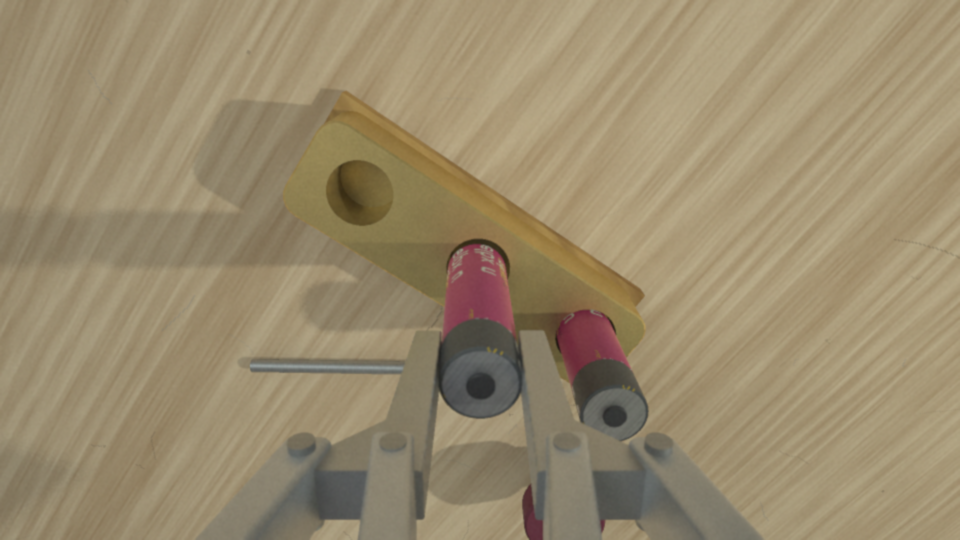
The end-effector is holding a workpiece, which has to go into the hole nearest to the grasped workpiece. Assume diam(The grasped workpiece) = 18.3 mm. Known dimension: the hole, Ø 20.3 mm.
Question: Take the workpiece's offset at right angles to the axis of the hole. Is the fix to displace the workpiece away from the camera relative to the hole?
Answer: No

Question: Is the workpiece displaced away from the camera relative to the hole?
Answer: Yes
